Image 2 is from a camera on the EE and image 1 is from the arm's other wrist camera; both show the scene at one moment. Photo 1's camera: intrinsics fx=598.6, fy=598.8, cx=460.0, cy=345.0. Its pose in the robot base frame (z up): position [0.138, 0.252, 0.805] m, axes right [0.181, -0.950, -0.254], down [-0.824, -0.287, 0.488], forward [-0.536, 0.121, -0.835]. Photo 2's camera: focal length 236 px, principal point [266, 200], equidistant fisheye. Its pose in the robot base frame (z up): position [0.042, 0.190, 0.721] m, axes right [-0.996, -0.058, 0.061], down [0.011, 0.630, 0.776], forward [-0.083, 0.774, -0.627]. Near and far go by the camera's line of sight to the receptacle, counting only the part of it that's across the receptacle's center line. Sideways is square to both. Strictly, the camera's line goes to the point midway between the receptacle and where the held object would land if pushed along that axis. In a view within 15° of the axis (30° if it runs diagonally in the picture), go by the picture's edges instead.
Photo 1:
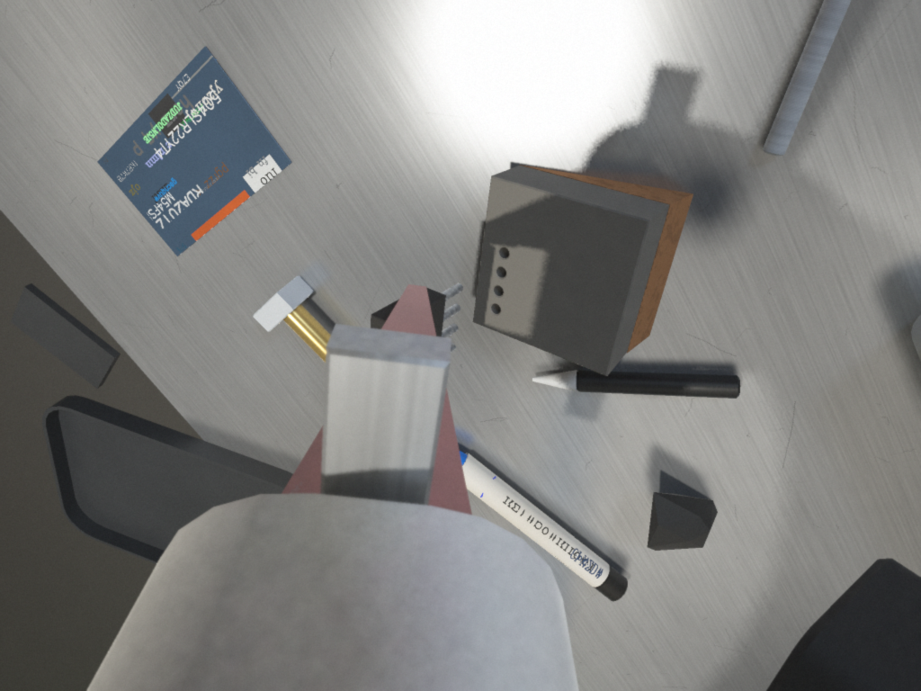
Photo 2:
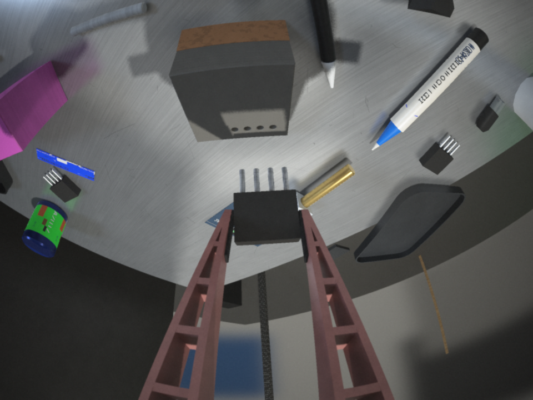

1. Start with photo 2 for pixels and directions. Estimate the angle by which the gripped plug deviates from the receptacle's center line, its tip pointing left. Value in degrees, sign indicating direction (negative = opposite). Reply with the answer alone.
-0.3
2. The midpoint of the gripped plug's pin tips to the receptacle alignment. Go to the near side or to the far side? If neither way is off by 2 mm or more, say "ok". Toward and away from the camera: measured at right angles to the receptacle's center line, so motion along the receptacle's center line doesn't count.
ok
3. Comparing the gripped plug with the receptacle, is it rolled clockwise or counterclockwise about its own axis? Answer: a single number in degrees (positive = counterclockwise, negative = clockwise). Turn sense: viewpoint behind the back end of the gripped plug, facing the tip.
-0.5
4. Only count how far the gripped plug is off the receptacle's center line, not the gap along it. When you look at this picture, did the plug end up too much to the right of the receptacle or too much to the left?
right
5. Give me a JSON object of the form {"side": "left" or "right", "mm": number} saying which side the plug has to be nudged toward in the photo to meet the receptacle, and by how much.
{"side": "left", "mm": 4.1}
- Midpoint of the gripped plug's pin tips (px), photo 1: [455, 317]
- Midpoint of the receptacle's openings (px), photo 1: [499, 282]
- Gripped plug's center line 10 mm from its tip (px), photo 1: [439, 328]
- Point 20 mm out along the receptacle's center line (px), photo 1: [472, 299]
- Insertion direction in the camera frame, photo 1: [0.54, -0.40, 0.74]
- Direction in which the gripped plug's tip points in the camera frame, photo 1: [0.54, -0.39, 0.75]
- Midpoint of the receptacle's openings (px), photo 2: [253, 128]
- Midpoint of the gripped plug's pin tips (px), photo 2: [263, 169]
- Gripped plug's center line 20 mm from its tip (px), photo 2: [265, 202]
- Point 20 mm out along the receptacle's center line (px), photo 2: [255, 155]
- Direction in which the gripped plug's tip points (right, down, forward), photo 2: [-0.06, -0.93, 0.36]
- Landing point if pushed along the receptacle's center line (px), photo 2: [260, 128]
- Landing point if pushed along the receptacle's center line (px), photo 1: [496, 290]
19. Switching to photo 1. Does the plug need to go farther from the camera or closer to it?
Closer to the camera, by 3.5 mm.
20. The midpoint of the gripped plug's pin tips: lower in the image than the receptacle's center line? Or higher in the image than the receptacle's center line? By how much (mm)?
2.2 mm lower
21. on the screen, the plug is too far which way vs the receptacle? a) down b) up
a
